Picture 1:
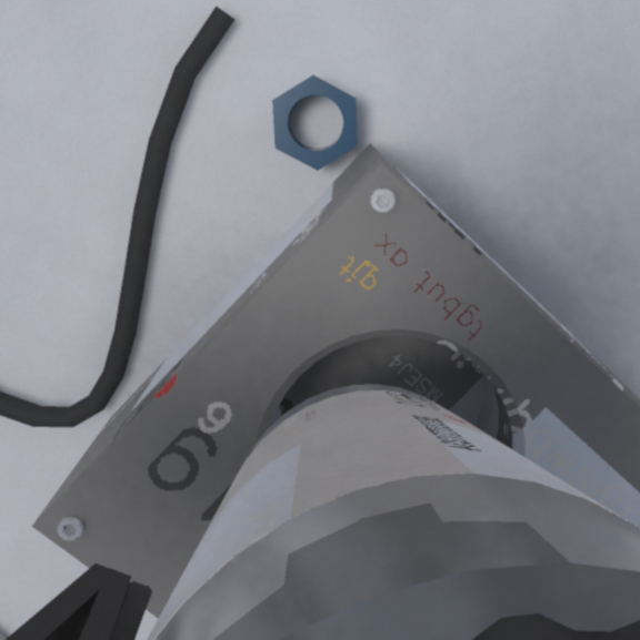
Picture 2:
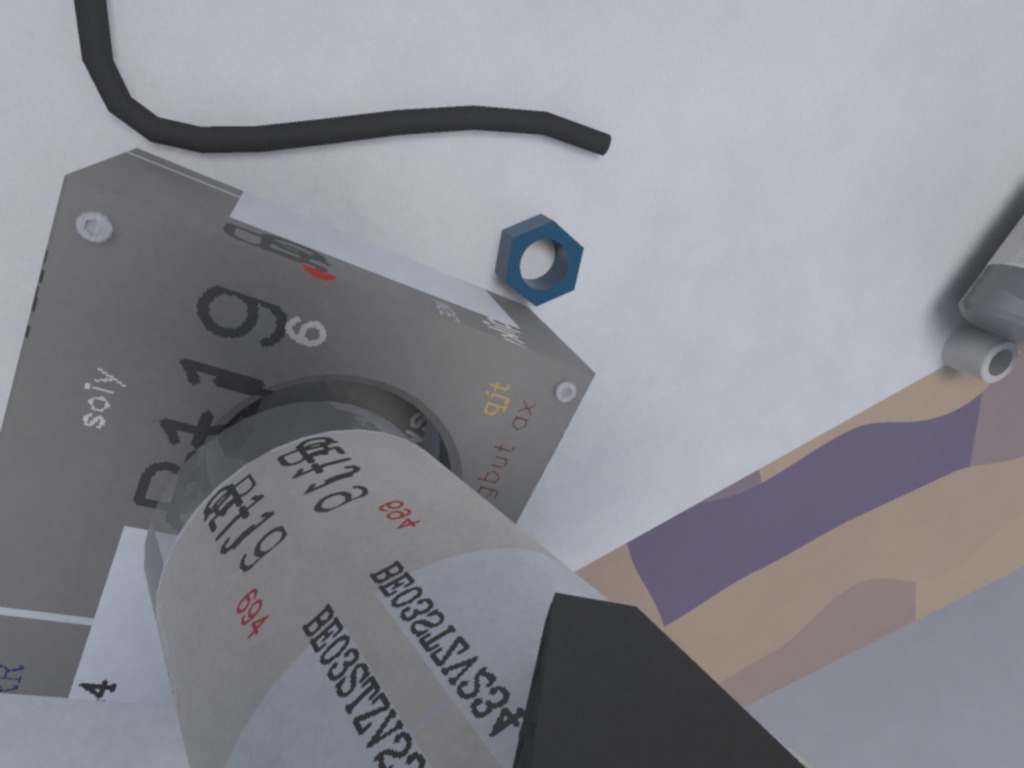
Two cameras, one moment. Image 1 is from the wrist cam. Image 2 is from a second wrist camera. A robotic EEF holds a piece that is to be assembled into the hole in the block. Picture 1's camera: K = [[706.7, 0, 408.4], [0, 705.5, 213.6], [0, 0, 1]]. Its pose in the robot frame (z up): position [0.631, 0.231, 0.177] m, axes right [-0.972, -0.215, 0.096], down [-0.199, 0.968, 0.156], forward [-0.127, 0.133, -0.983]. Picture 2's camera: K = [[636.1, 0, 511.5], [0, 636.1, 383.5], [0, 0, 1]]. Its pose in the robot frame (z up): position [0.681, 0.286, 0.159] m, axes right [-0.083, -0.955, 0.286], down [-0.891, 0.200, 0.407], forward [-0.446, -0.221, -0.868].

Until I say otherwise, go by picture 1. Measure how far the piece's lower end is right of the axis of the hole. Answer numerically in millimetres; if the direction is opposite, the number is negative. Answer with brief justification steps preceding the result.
Leading end at (365, 521), hole at (392, 459)
Gap along the axis ≈ 14.0 mm
Pushed straight in, it lands at (363, 480)
Its miss has a component of 31.2 px left
Scale that way ≈ 5.1 px/mm
Offset = 31.2 / 5.1 = 6.1 mm
=> -6.1
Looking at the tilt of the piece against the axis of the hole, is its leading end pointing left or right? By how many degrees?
4° left
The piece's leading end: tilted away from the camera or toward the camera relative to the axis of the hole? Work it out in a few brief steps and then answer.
If it were straight, the piece would be seen about 33° from end-on
It's seen about 15° from end-on
Its rear end leans 33 - 15 = 18° toward the camera, so its leading end points away from the camera
=> away
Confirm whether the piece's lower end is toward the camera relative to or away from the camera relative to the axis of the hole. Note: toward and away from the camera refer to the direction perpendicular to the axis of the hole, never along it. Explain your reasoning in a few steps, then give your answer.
Picture 1: leading end at (365, 521), hole at (392, 459)
Picture 2: leading end at (299, 527), hole at (331, 497)
Let g be the gap along the axis, d the offset away from picture 1's camera, and s the offset to the right in picture 1
s ≈ -6.1 mm
In picture 1 it looks 9.5 mm out along the axis: 0.48 g + 0.88 d + 0.04 s = 9.5
In picture 2 it looks -5.8 mm across the axis (right is positive): -0.9 d + 0.44 s = -5.8
Solving: g = 14.0 mm, d = 3.5 mm
=> away
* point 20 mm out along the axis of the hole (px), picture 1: (401, 518)
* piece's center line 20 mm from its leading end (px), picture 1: (374, 557)
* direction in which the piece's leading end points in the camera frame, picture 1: [-0.13, 0.16, 0.98]
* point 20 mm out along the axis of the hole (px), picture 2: (336, 562)
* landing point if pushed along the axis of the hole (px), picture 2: (299, 483)
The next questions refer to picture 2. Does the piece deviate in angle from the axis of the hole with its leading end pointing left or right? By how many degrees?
18° left
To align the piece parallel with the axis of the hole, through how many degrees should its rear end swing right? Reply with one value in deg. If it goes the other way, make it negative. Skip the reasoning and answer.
-18
